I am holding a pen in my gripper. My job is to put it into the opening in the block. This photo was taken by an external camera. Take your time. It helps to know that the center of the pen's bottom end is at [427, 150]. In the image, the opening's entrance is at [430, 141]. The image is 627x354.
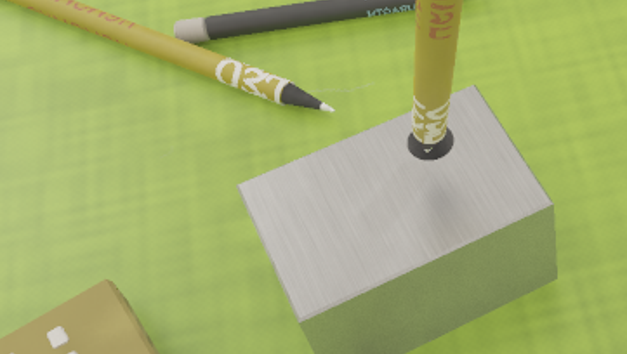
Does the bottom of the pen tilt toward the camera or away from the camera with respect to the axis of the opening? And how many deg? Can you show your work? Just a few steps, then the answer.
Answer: If it were straight, the pen would be seen about 37° from end-on
It's seen about 18° from end-on
Its top leans 37 - 18 = 19° toward the camera, so its bottom points away from the camera
Answer: away, 19°
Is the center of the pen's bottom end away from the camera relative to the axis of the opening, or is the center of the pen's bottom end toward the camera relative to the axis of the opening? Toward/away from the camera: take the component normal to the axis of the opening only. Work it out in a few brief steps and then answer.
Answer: Bottom at [427, 150], opening at [430, 141]
Gap along the axis ≈ 3.9 mm
Pushed straight in, it lands at [429, 160]
Its miss has a component of 18.2 px toward the camera
Scale that way ≈ 3.25 px/mm
Offset = 18.2 / 3.25 = 5.6 mm
Answer: toward
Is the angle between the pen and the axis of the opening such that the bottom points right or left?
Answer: left
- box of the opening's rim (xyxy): [406, 123, 454, 160]
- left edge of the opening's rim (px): [407, 146]
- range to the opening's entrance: 25.5 cm
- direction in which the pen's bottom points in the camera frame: [-0.16, 0.26, 0.95]
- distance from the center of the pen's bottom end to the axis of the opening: 5.7 mm
